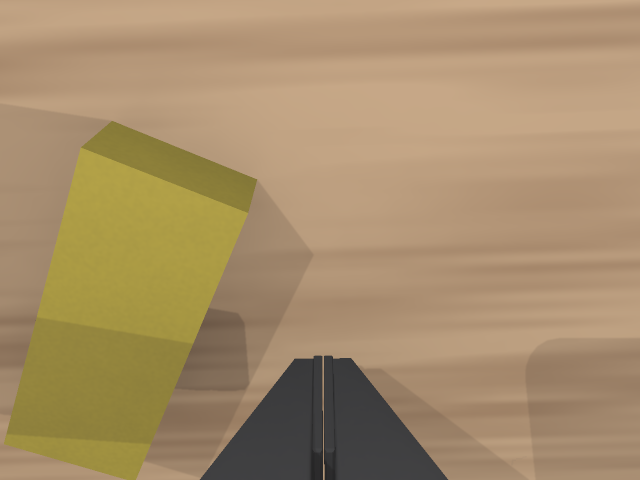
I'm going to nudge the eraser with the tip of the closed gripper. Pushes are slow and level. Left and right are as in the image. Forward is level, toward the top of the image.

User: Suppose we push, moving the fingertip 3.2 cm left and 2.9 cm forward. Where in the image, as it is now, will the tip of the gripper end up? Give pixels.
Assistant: (86, 230)

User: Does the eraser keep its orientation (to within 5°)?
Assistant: No
